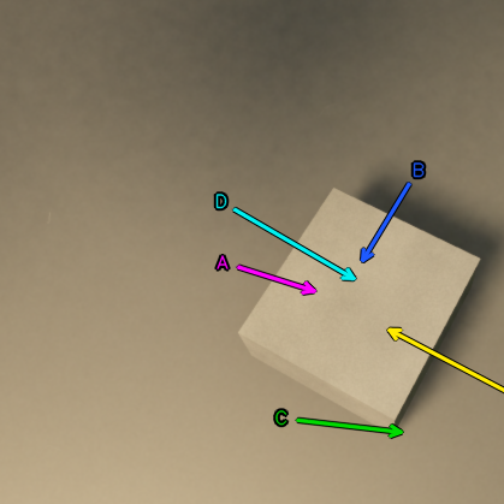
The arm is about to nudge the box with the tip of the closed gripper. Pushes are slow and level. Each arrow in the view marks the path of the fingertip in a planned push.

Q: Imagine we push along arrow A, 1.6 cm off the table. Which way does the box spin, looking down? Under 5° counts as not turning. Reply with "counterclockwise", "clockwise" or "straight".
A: straight

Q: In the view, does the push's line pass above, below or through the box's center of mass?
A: Through it

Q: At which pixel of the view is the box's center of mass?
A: [362, 308]

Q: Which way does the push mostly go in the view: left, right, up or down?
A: right

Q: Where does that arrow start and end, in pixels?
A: From [238, 267] to [313, 290]
